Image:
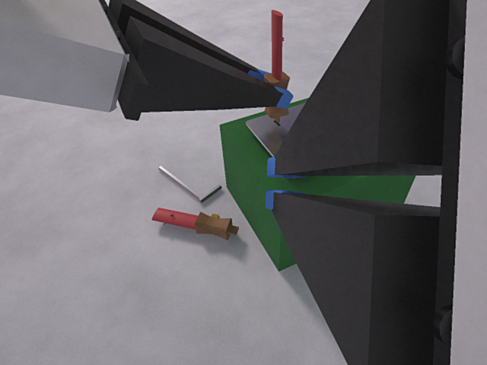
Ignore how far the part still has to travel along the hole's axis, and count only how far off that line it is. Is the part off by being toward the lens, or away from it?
Toward the lens, 2 mm.
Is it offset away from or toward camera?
Toward
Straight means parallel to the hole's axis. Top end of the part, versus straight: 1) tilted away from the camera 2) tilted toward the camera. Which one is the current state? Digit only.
1
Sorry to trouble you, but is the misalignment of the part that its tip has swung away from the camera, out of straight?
No
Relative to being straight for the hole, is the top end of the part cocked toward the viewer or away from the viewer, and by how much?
Away from the viewer, 3°
